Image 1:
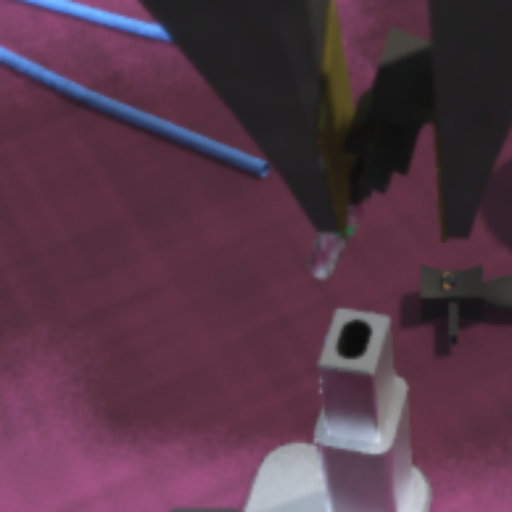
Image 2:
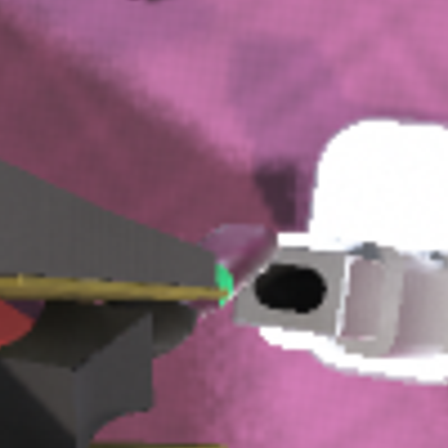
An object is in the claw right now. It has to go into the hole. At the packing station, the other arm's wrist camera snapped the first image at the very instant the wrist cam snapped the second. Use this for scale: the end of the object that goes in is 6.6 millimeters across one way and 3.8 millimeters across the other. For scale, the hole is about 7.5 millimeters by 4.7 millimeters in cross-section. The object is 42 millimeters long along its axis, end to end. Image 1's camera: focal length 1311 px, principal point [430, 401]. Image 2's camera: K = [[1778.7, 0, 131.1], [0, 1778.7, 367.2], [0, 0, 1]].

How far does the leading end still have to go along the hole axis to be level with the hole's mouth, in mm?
17.1 mm
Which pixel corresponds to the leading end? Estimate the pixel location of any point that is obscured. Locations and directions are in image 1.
[322, 259]
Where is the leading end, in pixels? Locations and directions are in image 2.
[248, 243]
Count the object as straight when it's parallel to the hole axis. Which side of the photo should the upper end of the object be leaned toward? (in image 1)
The left.
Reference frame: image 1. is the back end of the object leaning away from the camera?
no
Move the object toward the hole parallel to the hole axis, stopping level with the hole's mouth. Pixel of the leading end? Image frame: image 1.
[332, 335]
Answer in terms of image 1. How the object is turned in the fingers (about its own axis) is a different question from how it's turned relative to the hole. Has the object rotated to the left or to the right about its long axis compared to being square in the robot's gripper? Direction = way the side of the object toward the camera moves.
left
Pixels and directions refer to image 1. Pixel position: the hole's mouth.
[353, 339]
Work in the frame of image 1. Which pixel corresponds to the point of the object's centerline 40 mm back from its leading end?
[409, 82]
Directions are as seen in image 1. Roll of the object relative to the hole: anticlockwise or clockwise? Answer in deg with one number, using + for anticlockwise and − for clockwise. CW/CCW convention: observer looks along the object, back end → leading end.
1
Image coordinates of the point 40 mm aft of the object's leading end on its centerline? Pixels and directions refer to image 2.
[35, 401]
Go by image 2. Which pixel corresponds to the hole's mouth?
[289, 288]
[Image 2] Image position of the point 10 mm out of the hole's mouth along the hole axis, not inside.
[263, 283]
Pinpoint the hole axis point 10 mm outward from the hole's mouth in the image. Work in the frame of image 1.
[349, 296]
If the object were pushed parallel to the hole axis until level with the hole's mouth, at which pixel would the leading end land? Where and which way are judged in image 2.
[294, 255]
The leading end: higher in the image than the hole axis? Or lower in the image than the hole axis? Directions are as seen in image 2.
higher
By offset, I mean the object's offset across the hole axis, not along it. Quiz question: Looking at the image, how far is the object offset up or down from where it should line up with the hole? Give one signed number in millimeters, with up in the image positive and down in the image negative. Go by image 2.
+3.3 mm
